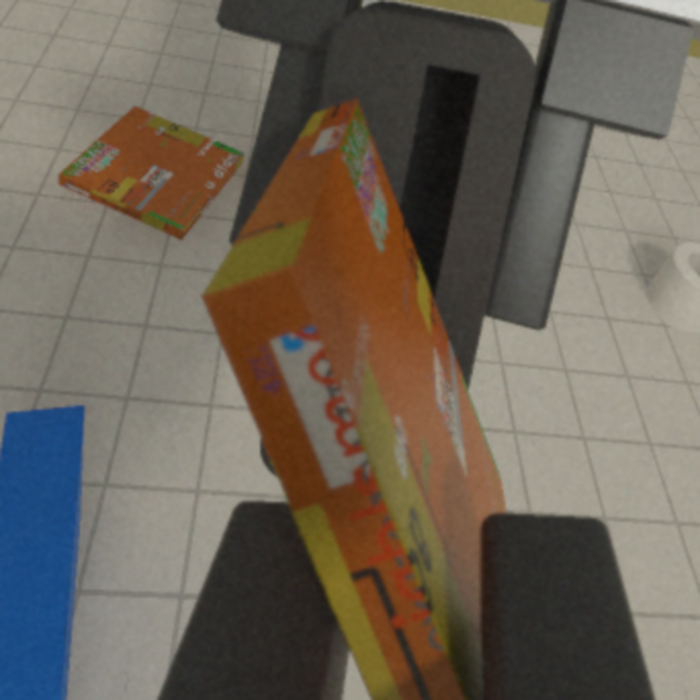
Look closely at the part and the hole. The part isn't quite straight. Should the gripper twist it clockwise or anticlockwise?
clockwise
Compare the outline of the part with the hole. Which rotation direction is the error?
Counterclockwise
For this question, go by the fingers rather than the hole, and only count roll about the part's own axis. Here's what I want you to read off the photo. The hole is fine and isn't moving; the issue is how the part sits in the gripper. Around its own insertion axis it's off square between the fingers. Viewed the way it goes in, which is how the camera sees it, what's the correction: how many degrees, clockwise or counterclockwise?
20 degrees clockwise
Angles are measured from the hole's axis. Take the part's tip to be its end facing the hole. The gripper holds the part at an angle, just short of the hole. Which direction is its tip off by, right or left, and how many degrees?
Left, 3 degrees
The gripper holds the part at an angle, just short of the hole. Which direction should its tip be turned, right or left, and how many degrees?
Right, 3 degrees
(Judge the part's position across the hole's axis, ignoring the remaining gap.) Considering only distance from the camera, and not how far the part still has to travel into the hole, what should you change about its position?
Move it closer to the camera
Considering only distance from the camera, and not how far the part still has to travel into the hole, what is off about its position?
It is too far from the camera
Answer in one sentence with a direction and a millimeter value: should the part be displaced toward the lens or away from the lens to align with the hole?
It should be displaced 3 mm toward the lens.
